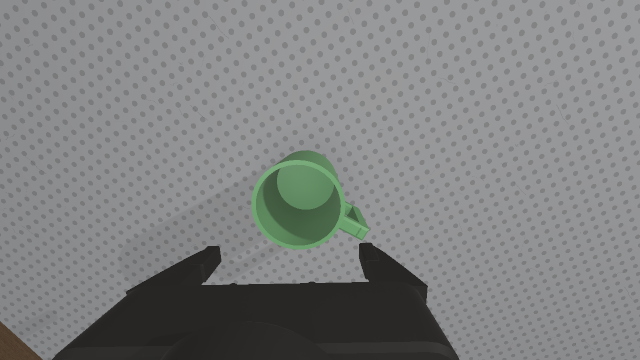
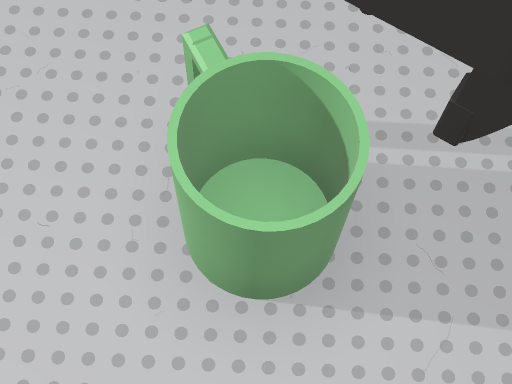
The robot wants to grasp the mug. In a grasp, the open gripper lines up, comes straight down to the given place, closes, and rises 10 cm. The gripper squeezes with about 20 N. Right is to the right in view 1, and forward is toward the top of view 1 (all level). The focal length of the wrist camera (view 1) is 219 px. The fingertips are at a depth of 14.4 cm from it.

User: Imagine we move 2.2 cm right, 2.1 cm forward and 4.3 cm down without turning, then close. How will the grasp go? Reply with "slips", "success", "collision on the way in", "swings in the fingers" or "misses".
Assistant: collision on the way in

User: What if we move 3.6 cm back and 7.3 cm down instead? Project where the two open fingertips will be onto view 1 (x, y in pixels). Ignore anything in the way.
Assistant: (256, 246) and (345, 244)

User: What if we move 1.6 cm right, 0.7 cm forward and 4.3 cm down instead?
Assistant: (261, 218) and (369, 215)

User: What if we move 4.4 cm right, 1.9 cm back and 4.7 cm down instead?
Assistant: (295, 245) and (398, 242)

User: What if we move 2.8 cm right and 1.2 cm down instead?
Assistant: (267, 244) and (395, 241)

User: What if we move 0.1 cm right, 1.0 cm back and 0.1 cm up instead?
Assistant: (223, 268) and (360, 265)

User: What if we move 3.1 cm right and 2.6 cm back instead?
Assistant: (270, 288) and (403, 285)

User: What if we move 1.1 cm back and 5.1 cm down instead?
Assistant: (247, 233) and (348, 231)

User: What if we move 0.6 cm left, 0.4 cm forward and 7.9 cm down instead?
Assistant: (249, 207) and (339, 205)
